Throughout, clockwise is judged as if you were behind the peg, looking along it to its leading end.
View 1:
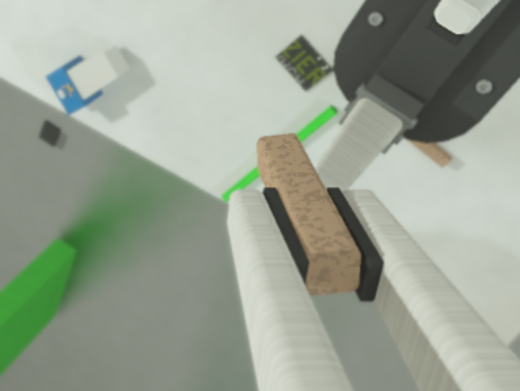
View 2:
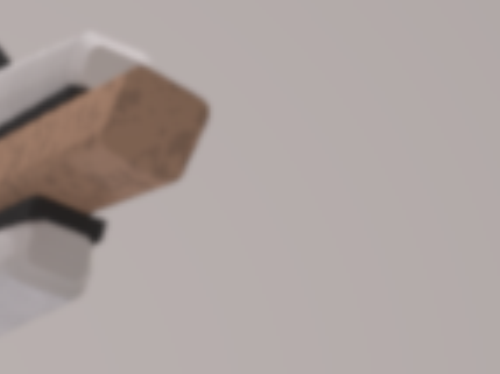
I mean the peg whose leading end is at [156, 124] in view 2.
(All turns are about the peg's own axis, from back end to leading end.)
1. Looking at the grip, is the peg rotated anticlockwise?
yes
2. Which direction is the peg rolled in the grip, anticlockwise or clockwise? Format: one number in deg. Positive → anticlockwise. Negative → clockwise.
8
